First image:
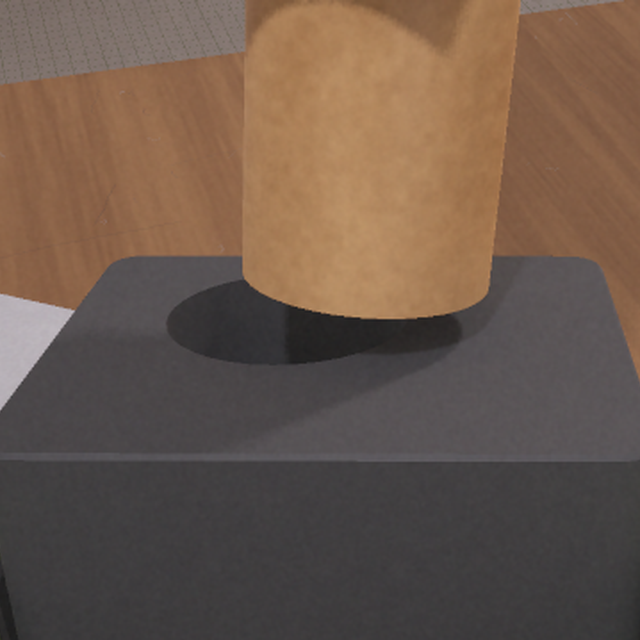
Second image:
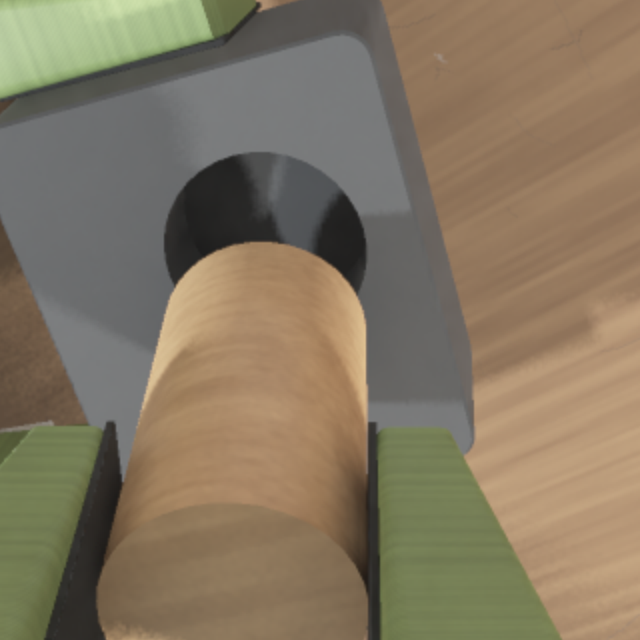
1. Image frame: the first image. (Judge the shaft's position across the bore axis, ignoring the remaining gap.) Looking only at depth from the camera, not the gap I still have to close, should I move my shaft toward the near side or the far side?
Toward the far side.

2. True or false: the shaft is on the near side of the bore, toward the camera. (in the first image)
True

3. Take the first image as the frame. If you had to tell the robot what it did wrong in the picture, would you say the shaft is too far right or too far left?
I'd say it's too far right.

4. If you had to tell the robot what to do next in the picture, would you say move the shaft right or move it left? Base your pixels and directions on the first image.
I'd say move it left.

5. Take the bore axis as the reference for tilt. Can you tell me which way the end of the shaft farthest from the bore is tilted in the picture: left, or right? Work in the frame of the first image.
Right

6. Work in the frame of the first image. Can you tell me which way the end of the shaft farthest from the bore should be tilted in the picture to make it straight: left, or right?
Left

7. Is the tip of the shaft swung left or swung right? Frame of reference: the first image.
It's swung left.
